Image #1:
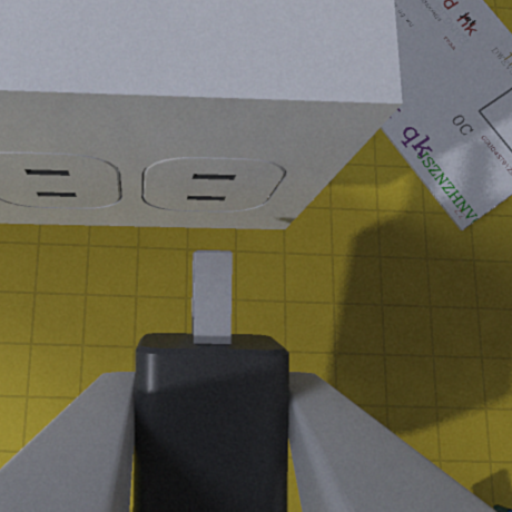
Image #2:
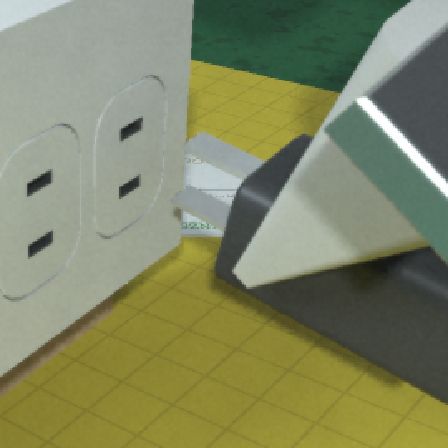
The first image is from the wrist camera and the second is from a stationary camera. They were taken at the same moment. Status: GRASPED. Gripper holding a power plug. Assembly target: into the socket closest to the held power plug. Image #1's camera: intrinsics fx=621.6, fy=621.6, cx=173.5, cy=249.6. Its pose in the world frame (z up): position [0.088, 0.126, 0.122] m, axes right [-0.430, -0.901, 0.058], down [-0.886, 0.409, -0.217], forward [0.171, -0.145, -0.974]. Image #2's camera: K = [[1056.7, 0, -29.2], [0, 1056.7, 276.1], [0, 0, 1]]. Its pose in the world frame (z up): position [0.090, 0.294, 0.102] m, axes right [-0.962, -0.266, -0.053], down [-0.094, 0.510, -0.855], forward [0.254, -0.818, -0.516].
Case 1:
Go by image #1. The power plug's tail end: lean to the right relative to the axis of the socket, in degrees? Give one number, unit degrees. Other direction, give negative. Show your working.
Leading end at [211, 251]
30 mm back along its center line: [208, 416]
If it were straight, that would be at [212, 421]
The difference has a component of 3.5 px to the left
At about 5.67 px/mm, that's 3.5 / 5.67 = 0.6 mm
Its tail end leans asin(0.6 / 30) = 1° that way, so its leading end points to the right
Answer: -1
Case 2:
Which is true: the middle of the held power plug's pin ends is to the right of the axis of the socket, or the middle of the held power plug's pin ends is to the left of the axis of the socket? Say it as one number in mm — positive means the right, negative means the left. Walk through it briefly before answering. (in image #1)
Leading end at [211, 251], socket at [209, 188]
Gap along the axis ≈ 12.5 mm
Pushed straight in, it lands at [210, 185]
Its miss has a component of 1.1 px to the right
Scale that way ≈ 5.33 px/mm
Offset = 1.1 / 5.33 = 0.2 mm
Answer: +0.2
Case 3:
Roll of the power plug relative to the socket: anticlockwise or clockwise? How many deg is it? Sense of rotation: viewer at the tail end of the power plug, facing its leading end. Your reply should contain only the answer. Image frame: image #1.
Anticlockwise, 3°
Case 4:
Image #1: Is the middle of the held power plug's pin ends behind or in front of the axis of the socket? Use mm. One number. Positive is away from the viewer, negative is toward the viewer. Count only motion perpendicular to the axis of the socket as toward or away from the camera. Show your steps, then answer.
Image #1: leading end at [211, 251], socket at [209, 188]
Image #2: leading end at [184, 167], socket at [130, 158]
Let g be the gap along the axis, d the offset away from image #1's camera, and s the offset to the right in image #1
s ≈ 0.2 mm
In image #1 it looks 11.4 mm out along the axis: 0.95 g + 0.31 d = 11.4
In image #2 it looks -1.2 mm across the axis (down is positive): 0.81 d - 0.59 s = -1.2
Solving: g = 12.4 mm, d = -1.3 mm
Answer: -1.3
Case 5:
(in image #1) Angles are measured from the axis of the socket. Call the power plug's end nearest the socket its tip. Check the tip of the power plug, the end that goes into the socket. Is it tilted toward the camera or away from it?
Toward the camera
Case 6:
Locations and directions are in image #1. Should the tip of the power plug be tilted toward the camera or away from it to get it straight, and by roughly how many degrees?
Away from the camera, 12°
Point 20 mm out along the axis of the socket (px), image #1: [210, 293]
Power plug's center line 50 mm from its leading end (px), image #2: [428, 290]
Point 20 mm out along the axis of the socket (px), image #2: [218, 183]
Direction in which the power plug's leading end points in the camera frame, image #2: [-0.75, -0.47, 0.47]
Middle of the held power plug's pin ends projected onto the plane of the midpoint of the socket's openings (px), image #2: [131, 152]
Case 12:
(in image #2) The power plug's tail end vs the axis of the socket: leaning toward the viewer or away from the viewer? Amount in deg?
Away, 6°
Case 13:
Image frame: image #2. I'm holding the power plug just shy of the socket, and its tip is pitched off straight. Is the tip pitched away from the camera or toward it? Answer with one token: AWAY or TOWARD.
TOWARD
